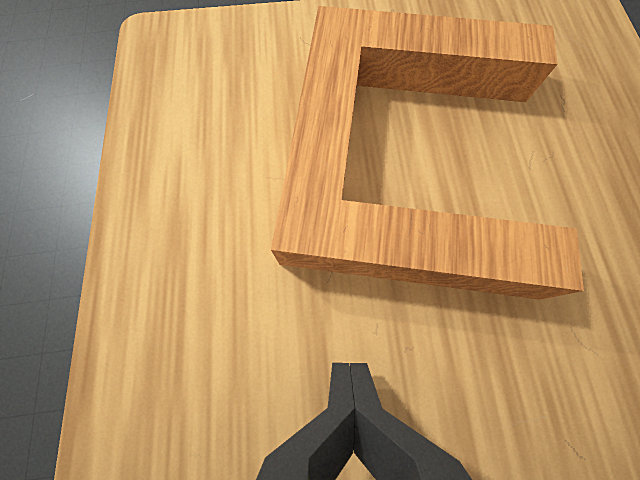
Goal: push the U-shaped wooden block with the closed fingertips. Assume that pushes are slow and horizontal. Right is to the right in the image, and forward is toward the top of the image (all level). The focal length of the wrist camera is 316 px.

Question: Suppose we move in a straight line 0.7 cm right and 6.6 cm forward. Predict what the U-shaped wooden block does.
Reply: It slides along with almost no turn.

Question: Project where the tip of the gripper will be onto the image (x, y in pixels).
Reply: [359, 232]
